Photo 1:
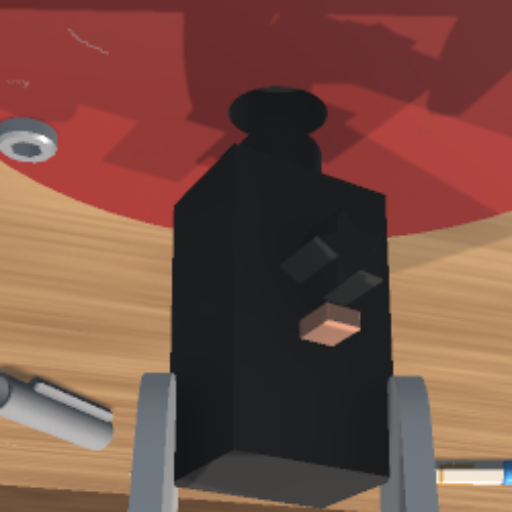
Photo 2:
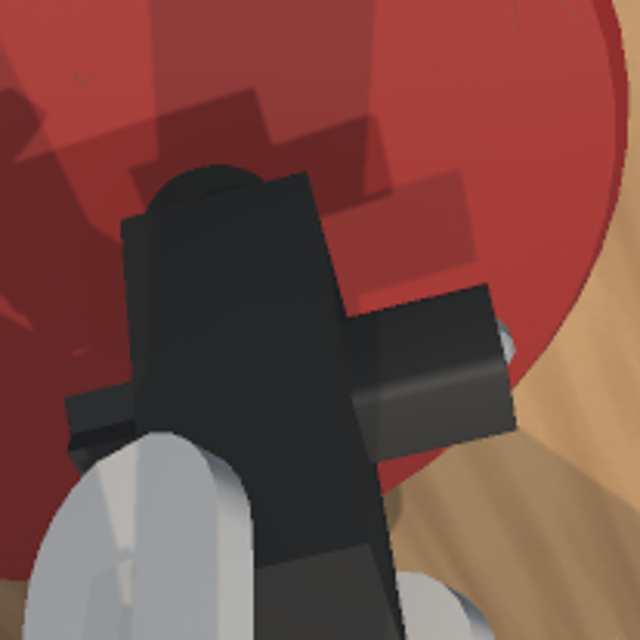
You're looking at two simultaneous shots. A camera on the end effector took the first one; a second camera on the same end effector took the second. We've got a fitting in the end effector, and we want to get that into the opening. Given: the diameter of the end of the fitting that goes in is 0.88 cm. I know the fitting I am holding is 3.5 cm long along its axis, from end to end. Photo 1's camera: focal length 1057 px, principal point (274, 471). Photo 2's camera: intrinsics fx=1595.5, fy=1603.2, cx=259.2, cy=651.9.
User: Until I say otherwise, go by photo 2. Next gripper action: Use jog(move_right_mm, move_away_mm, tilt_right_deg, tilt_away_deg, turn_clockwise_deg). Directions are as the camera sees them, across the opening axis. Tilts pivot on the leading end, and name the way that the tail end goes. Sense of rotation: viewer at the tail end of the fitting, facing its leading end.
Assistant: jog(-1.7, 1.3, 4, -2, 0)
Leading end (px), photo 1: (278, 152)
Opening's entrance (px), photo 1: (278, 114)
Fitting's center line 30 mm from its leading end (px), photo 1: (281, 428)
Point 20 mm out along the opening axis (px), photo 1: (277, 300)
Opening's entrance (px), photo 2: (211, 221)
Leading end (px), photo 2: (237, 230)
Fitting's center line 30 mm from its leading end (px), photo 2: (282, 575)
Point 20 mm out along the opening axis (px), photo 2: (256, 421)
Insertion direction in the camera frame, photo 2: [-0.17, -0.81, 0.56]
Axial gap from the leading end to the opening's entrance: 3 mm
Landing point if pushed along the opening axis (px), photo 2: (230, 203)
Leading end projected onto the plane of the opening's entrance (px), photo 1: (278, 125)
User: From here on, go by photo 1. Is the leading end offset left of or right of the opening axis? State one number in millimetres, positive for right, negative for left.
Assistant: 0
